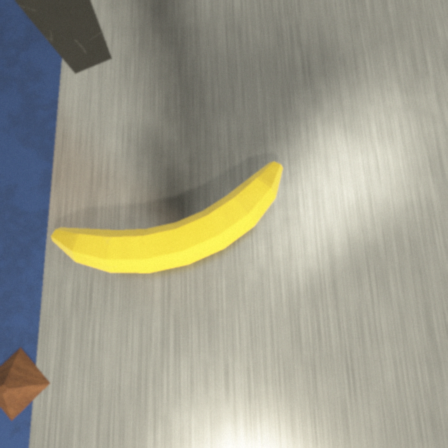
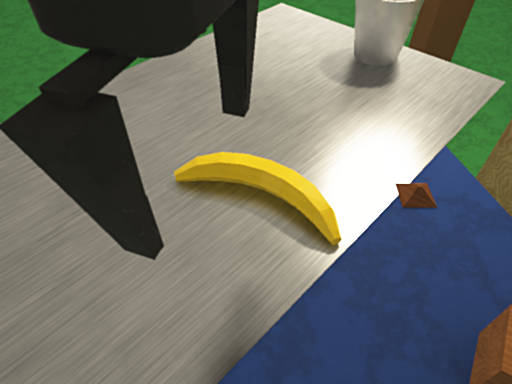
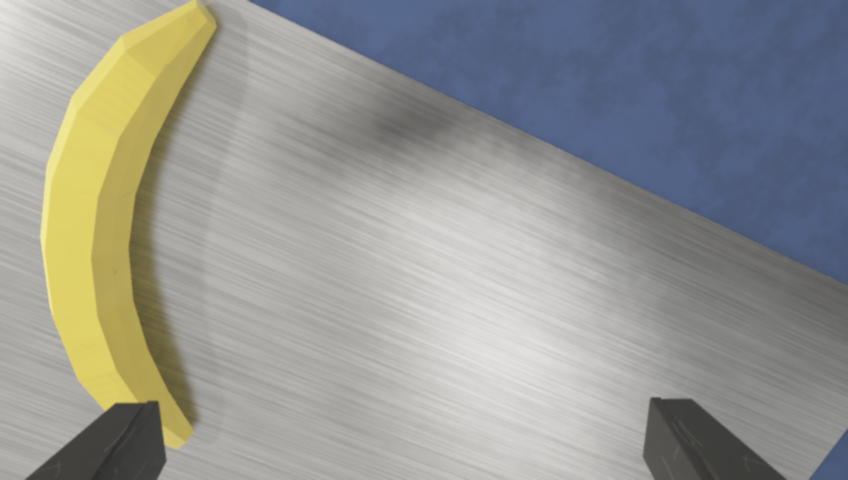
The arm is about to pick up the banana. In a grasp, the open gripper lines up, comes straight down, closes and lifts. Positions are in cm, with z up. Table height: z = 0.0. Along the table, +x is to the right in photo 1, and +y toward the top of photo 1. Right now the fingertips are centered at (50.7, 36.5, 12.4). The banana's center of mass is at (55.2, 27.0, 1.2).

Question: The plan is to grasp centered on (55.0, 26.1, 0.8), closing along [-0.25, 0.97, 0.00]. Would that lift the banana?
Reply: Yes
